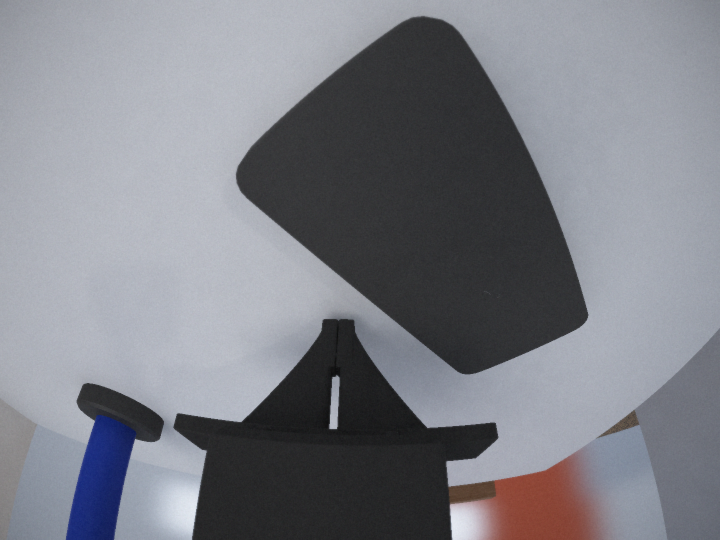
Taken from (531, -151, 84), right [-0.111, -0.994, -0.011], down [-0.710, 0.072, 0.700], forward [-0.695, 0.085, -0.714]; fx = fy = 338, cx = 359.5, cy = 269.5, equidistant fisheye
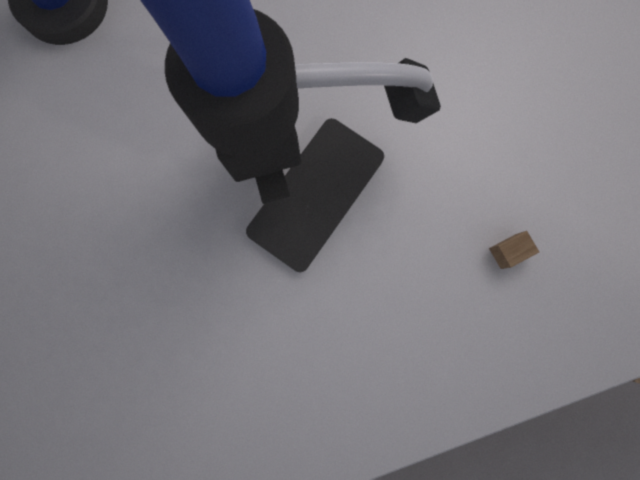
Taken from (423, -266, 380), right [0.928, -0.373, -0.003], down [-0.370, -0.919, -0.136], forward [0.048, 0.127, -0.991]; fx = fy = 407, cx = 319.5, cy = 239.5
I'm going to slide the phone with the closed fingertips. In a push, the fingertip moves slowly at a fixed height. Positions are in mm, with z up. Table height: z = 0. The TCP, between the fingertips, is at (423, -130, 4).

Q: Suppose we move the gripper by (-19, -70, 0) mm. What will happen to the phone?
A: It slides, and turns counterclockwise by about 20° (seen from above).
